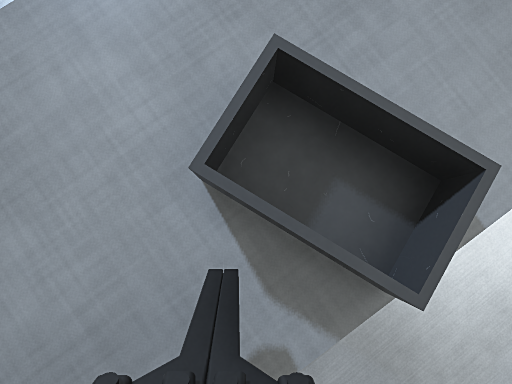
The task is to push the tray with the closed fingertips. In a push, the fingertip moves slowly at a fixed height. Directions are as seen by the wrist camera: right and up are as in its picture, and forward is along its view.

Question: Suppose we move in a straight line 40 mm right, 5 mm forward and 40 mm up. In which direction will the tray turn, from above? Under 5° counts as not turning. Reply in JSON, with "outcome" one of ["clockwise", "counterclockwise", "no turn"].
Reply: {"outcome": "no turn"}
